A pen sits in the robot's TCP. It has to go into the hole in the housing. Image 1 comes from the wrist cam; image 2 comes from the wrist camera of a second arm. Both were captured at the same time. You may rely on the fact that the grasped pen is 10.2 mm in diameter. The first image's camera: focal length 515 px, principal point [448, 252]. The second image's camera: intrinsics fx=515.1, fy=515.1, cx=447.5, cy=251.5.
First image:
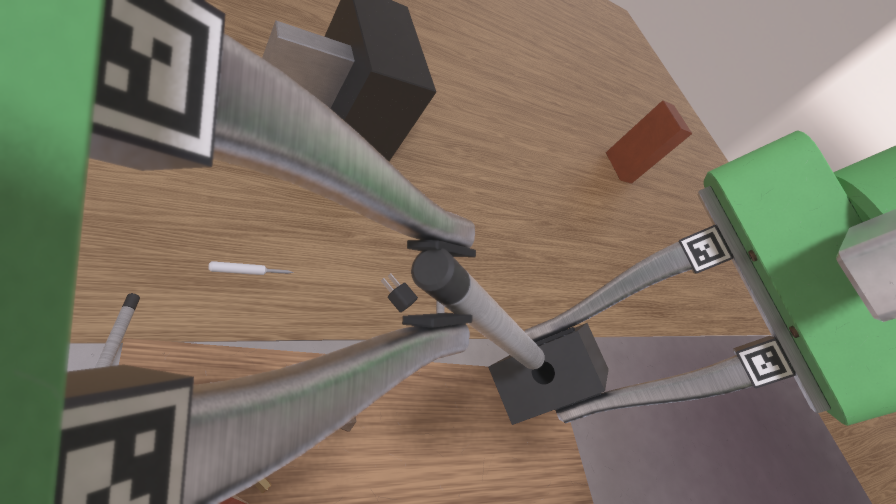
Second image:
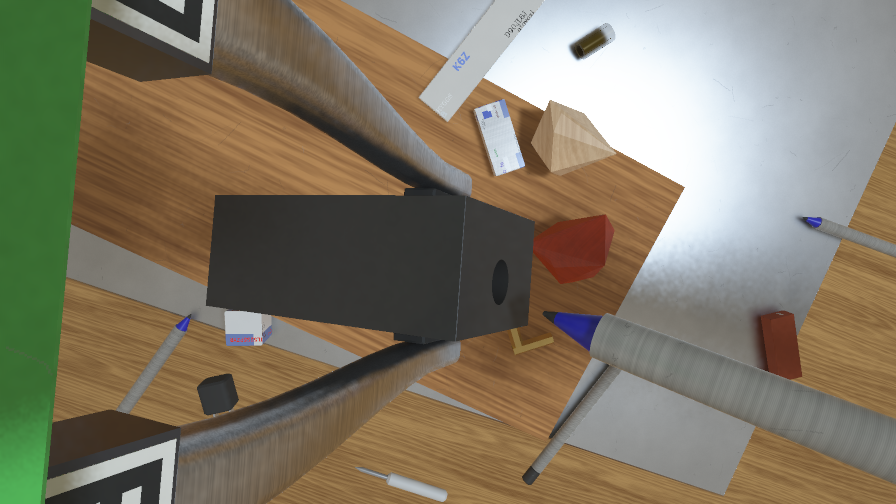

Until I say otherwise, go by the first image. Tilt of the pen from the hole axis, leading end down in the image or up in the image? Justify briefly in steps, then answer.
Leading end at [537, 362]
50 mm back along its center line: [515, 342]
If it were straight, that would be at [517, 378]
The difference has a component of 35.7 px up in the image
At about 2.72 px/mm, that's 35.7 / 2.72 = 13.1 mm
Its back end leans asin(13.1 / 50) = 15° that way, so its leading end points down in the image
=> down

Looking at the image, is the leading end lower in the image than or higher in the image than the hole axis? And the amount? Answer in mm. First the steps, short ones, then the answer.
Leading end at [537, 362], hole at [543, 372]
Gap along the axis ≈ 11.8 mm
Pushed straight in, it lands at [541, 359]
Its miss has a component of 13.6 px up in the image
Scale that way ≈ 2.1 px/mm
Offset = 13.6 / 2.1 = 6.5 mm
=> 6.5 mm higher
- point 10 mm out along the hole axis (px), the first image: [540, 375]
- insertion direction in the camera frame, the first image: [0.32, 0.08, 0.95]
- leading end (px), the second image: [543, 313]
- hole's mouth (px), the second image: [500, 282]
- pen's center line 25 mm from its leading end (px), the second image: [652, 356]
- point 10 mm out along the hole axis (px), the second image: [540, 285]
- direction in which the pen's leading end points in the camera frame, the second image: [-0.80, -0.29, 0.52]
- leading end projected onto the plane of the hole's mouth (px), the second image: [495, 308]

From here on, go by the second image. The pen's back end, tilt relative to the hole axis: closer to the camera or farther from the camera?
closer

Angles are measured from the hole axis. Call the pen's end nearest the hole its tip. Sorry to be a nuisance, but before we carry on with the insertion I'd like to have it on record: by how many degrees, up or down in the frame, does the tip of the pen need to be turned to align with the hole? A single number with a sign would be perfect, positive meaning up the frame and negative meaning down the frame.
-15°
